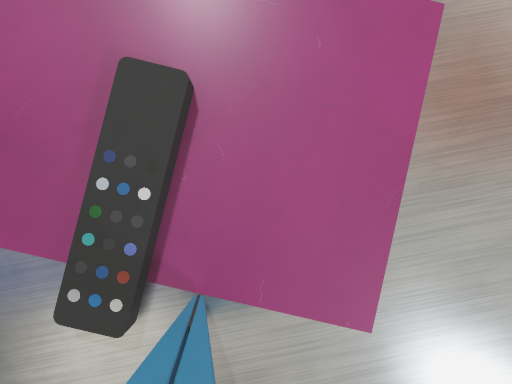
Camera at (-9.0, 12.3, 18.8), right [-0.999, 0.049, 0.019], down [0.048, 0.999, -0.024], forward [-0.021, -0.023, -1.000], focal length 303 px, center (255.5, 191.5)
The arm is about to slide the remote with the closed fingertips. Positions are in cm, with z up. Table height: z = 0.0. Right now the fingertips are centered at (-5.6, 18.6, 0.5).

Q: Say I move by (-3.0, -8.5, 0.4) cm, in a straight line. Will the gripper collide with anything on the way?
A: No.

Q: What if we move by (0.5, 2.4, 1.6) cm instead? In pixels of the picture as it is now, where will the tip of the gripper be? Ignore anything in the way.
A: (188, 363)
